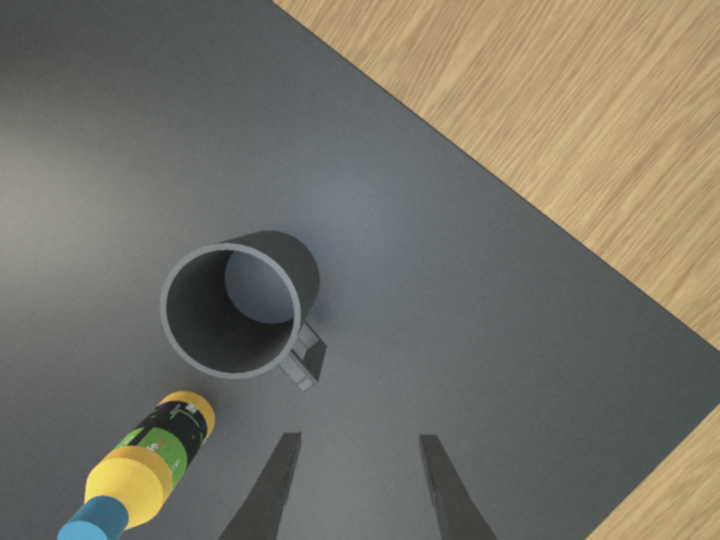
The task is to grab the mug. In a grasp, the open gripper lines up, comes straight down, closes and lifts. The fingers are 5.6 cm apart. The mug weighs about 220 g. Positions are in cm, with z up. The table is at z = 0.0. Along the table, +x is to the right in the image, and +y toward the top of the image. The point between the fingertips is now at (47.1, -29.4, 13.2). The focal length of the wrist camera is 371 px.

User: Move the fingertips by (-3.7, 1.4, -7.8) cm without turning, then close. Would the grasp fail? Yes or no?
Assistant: Yes

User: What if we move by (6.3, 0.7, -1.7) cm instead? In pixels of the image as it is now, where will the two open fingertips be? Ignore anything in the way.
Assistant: (427, 404) and (535, 406)

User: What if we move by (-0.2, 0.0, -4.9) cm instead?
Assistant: (311, 387) and (403, 388)

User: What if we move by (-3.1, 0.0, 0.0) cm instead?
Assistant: (237, 437) and (354, 439)

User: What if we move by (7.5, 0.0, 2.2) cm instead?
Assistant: (472, 471) and (606, 473)

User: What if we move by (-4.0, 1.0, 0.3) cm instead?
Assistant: (214, 422) and (334, 424)

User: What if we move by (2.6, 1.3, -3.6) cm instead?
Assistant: (356, 378) and (455, 379)

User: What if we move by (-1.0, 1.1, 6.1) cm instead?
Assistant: (236, 530) and (417, 533)

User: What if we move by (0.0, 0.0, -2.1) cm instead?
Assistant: (307, 413) and (413, 415)
